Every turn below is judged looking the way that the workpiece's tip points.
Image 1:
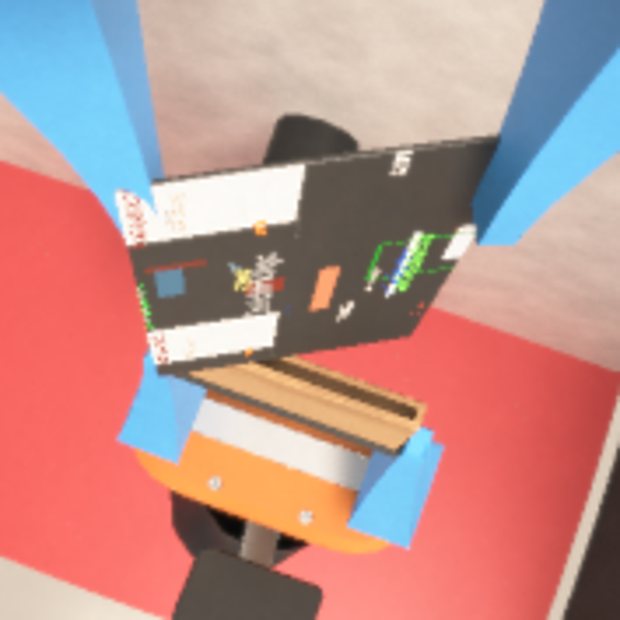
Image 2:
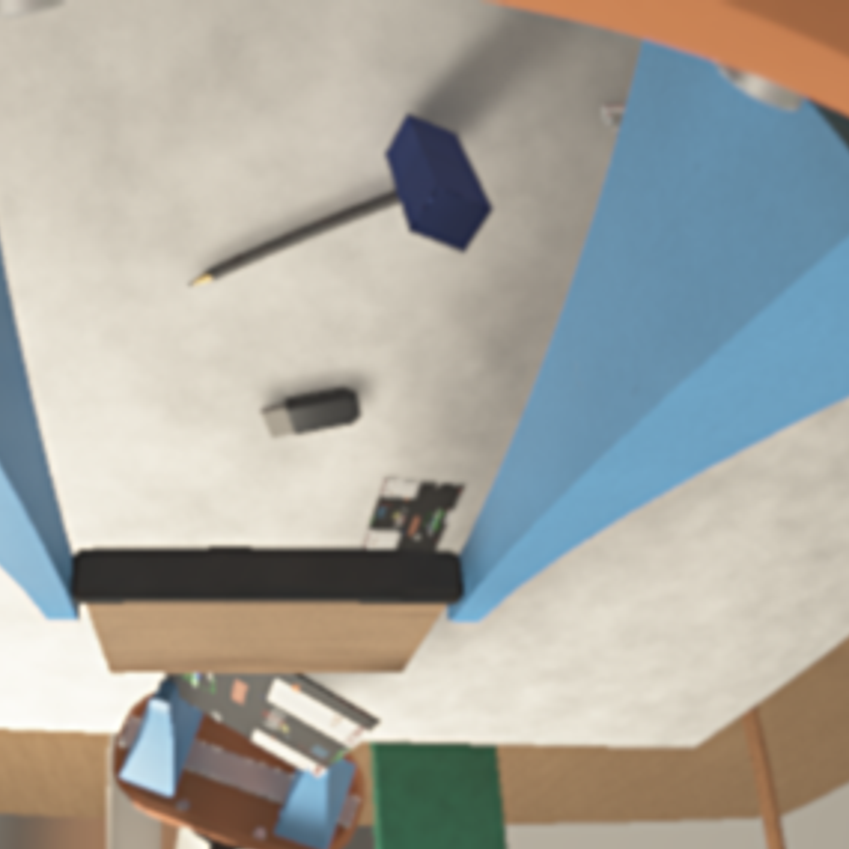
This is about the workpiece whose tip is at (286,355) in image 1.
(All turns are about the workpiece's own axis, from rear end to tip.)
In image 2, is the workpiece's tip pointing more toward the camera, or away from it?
Toward

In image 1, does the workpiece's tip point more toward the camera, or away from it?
Away

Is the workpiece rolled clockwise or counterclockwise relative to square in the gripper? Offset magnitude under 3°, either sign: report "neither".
Counterclockwise

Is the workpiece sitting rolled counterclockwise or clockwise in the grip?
Counterclockwise
